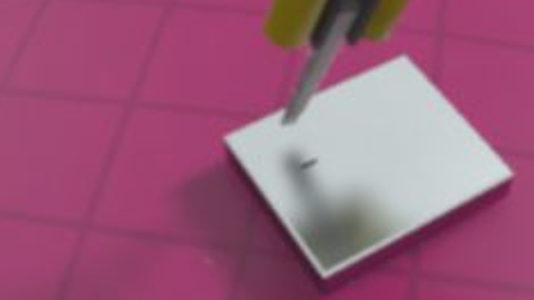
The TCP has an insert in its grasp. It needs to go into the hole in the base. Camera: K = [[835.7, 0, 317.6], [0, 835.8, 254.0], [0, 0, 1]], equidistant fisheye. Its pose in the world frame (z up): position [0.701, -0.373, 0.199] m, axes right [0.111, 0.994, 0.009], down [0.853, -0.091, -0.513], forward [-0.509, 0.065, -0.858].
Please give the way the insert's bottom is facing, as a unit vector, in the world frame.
[-0.08, -0.29, -0.96]
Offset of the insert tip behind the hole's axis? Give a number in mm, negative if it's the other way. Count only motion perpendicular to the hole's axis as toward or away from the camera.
9.0
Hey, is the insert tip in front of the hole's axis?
no
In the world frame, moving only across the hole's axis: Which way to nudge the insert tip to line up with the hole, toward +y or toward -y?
+y
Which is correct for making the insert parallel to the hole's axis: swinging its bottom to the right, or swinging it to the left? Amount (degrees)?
right, 17°
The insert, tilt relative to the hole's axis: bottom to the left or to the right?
left
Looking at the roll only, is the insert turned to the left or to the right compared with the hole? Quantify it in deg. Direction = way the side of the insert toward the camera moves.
Hard to tell from this view: probably between 15° left and 18° right. I'd look again from closer, or from another side.
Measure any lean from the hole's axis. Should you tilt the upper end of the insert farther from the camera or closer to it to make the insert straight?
farther
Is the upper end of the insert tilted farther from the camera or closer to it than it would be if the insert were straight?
closer
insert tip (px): (289, 123)
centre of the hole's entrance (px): (308, 164)
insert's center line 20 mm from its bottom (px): (310, 79)
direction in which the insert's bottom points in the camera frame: [-0.30, 0.45, 0.84]
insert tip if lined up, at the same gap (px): (308, 148)
